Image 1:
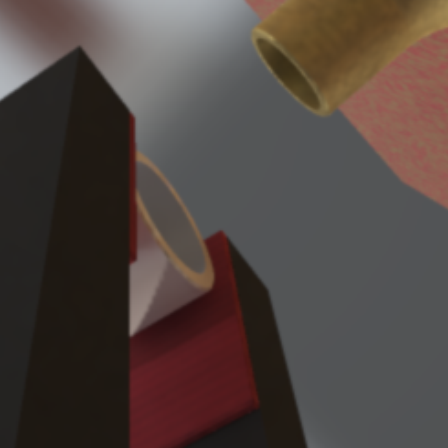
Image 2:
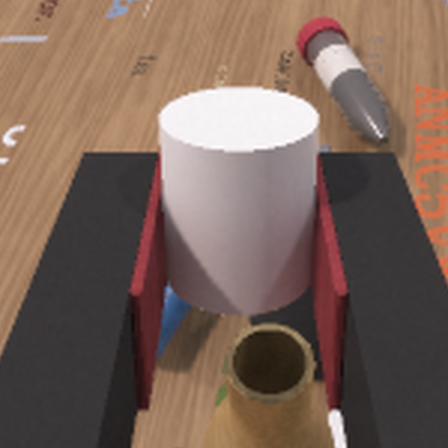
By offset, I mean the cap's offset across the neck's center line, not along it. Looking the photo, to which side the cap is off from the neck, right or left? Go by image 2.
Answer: Left

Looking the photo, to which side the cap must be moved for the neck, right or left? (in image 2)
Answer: Right

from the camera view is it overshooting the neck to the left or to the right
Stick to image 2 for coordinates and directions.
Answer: to the left

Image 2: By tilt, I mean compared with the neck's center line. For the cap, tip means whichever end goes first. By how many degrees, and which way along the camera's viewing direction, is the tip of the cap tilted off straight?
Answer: 18° toward the camera

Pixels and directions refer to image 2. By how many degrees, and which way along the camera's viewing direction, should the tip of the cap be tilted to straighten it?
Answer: 18° away from the camera

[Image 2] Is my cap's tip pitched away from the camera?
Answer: No.
